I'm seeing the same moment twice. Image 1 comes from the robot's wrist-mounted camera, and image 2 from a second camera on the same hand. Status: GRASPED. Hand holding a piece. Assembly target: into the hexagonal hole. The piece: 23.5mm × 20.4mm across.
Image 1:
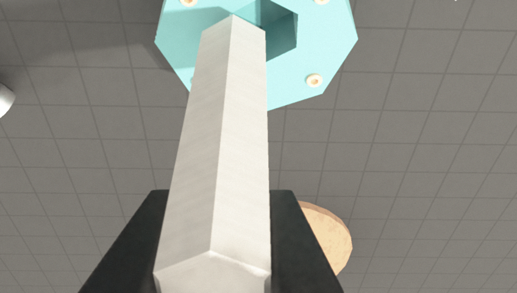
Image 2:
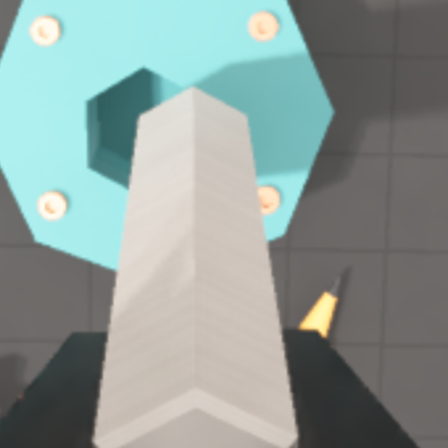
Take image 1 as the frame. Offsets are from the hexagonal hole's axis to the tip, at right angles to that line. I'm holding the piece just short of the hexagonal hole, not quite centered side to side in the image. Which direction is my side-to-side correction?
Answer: Rightward.
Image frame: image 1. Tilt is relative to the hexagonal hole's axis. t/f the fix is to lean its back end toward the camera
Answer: false
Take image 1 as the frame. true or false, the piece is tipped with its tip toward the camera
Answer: false
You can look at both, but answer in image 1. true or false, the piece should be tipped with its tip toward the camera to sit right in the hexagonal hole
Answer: true
